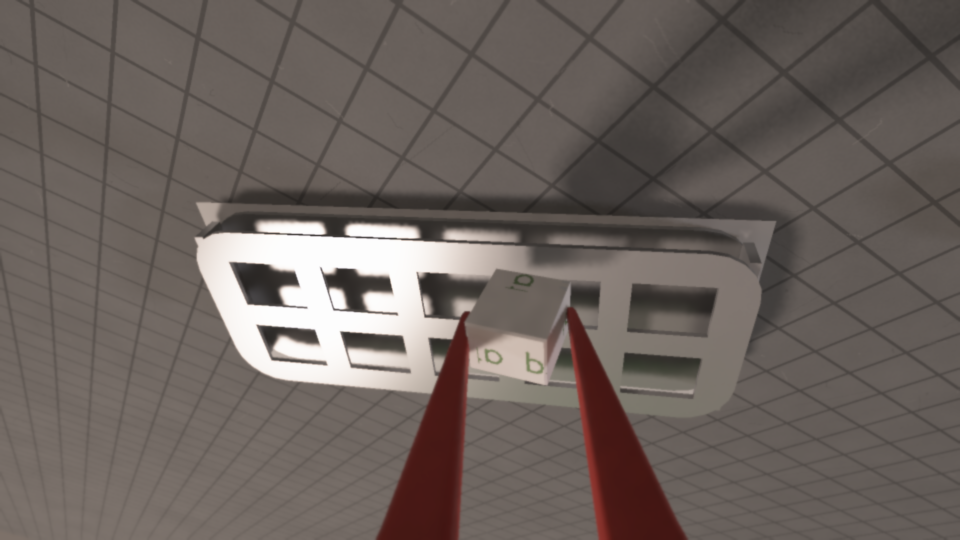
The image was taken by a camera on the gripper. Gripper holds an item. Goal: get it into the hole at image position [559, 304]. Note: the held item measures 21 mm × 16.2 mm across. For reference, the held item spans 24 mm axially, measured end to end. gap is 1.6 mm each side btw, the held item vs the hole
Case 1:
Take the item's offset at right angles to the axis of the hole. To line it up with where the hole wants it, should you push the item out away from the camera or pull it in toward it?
Push out
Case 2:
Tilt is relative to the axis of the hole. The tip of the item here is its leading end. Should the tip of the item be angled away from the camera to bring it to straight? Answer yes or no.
yes
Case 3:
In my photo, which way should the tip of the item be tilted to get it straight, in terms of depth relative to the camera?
Away from the camera
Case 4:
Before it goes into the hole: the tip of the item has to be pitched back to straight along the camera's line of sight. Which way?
Away from the lens
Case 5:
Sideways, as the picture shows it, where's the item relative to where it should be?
Too far left
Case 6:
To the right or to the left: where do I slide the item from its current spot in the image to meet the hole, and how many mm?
To the right, 7.8 mm
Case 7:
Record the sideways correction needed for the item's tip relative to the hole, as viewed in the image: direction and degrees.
Left, 11°
